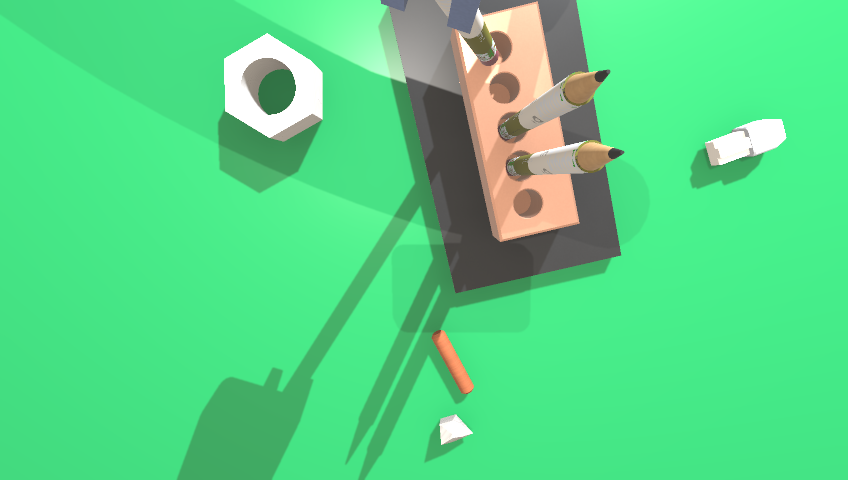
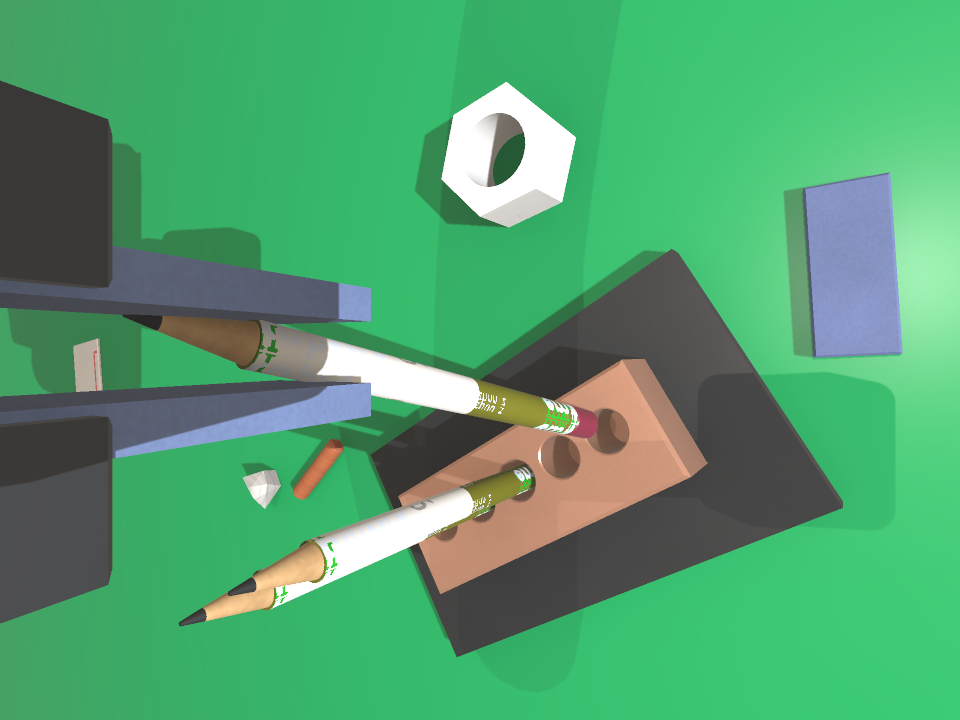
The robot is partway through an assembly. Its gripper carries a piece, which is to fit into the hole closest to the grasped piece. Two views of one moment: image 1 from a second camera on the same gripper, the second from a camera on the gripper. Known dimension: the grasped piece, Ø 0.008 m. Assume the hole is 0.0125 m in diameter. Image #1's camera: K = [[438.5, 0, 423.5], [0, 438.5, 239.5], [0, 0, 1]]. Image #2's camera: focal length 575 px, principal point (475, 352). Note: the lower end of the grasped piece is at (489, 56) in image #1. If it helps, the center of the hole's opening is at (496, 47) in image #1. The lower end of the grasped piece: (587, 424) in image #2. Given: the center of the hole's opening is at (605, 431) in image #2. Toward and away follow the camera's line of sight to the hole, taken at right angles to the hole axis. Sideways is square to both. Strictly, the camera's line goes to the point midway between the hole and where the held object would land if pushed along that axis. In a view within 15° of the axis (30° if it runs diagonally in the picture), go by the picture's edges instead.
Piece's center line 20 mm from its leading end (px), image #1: (483, 46)
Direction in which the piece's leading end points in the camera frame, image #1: [0.25, -0.21, 0.94]
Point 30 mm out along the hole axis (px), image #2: (561, 446)
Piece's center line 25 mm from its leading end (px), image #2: (536, 412)
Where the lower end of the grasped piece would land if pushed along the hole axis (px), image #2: (589, 423)
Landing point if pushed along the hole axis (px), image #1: (488, 57)

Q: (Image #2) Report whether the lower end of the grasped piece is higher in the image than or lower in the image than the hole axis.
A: Higher

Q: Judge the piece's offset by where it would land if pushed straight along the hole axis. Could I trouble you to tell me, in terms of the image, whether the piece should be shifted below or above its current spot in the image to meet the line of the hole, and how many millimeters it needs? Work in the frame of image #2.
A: Below, 3 mm

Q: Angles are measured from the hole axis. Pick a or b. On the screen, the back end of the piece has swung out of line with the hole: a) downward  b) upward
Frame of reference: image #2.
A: b

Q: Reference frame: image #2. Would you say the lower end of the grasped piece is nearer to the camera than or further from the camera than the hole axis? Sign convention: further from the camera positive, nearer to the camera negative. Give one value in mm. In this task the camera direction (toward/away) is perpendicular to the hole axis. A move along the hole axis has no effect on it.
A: +4

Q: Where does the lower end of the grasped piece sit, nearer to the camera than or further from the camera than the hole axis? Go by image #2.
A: Further

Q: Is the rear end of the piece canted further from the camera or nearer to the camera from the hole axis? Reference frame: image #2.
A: Further

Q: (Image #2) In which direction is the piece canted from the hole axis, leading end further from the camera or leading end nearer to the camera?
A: Nearer

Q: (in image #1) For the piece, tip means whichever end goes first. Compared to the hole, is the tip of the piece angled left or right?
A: Right.

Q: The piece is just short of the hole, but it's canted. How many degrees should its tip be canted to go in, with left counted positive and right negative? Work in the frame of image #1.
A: +10°
